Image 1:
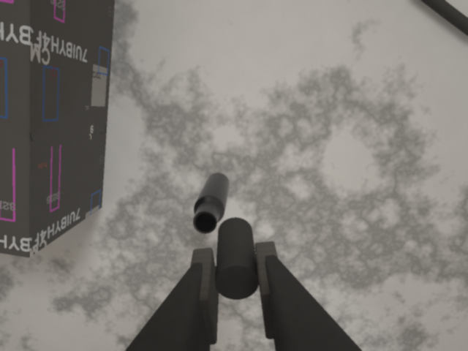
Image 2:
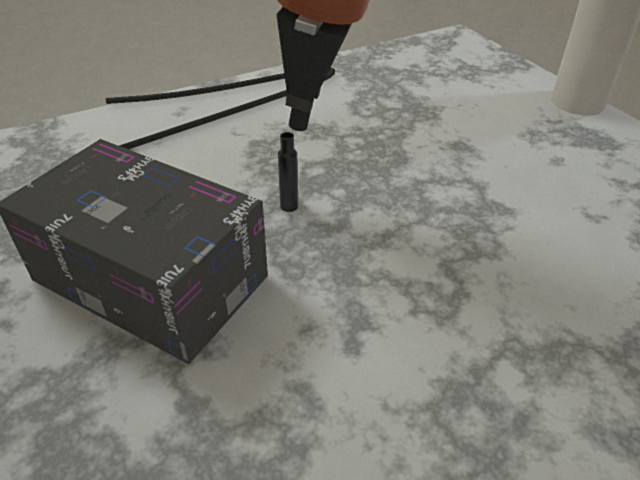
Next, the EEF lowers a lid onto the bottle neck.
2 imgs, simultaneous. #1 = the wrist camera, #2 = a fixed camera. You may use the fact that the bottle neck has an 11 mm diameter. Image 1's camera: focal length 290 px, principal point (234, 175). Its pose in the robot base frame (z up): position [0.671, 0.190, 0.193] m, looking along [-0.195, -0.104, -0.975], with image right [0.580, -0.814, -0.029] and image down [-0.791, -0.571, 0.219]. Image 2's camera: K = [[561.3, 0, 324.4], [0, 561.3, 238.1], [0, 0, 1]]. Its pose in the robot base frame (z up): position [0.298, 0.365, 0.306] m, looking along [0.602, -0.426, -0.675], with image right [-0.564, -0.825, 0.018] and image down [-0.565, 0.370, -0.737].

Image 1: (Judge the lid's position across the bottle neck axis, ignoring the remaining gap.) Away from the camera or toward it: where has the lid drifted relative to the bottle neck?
Away from it

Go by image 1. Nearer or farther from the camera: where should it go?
nearer
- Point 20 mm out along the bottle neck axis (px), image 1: (198, 242)
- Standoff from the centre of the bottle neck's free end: 0.002 m
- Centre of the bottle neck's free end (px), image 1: (204, 222)

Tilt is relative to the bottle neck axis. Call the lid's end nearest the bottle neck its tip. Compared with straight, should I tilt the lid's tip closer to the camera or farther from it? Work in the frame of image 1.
Farther from the camera.

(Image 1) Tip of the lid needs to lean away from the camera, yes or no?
Yes
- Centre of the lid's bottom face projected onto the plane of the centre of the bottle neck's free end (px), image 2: (297, 127)
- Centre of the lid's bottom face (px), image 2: (297, 126)
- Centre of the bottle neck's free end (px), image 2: (287, 135)
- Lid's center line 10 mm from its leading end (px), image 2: (300, 115)
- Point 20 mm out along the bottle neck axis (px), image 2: (286, 112)
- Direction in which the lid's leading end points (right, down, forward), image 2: [-0.20, 0.71, 0.68]
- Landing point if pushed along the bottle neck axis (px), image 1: (235, 230)

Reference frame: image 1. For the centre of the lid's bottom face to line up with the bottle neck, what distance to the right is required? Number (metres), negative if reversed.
-0.014

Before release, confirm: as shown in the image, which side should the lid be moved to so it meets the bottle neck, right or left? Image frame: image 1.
Left

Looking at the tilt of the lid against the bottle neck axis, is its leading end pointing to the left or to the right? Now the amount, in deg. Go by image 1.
Left, 4.5°

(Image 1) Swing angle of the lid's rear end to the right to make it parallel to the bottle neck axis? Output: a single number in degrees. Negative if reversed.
-4.5
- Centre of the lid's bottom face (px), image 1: (235, 231)
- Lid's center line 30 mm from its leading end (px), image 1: (236, 280)
